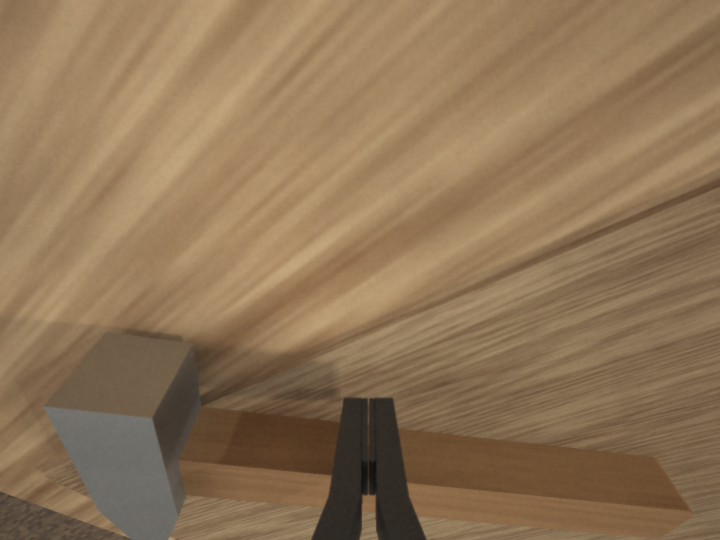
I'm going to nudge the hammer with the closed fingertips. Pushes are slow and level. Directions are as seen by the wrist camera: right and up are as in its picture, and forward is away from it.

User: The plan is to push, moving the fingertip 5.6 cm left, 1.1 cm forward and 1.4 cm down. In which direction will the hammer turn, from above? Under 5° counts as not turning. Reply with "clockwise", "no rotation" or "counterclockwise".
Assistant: clockwise
